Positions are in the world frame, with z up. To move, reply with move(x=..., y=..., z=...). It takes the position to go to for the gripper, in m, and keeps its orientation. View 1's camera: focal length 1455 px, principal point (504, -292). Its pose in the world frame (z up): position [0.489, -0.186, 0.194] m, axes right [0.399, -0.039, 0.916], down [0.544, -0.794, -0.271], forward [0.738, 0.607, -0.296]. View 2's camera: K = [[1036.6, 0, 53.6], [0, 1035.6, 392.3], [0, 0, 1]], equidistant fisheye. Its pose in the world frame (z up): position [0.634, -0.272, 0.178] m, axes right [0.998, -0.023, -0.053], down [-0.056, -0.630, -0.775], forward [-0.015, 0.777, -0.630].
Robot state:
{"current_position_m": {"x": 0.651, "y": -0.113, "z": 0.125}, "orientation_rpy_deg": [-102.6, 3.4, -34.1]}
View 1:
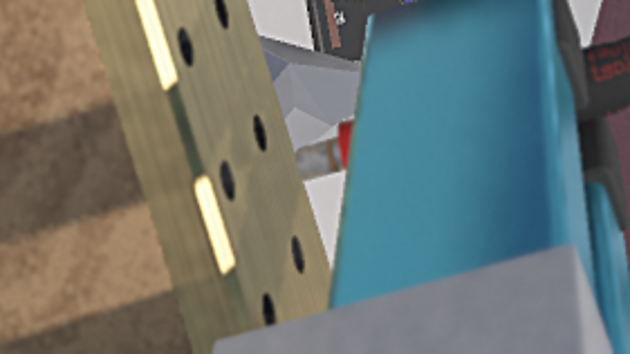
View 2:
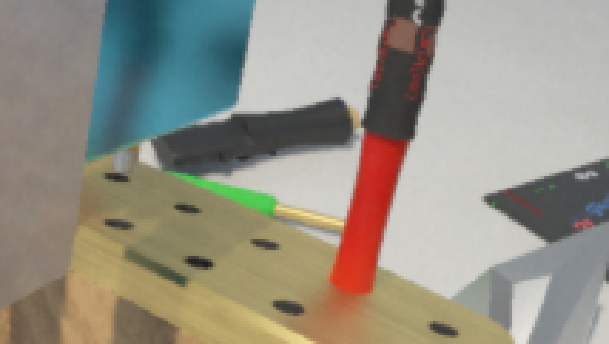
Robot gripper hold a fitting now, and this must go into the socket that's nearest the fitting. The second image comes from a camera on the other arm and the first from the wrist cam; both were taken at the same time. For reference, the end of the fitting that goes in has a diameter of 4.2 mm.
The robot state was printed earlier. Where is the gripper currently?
{"x": 0.651, "y": -0.113, "z": 0.125}
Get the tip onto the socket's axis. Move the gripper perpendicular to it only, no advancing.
move(x=0.652, y=-0.112, z=0.125)
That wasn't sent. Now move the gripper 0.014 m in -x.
move(x=0.637, y=-0.113, z=0.125)
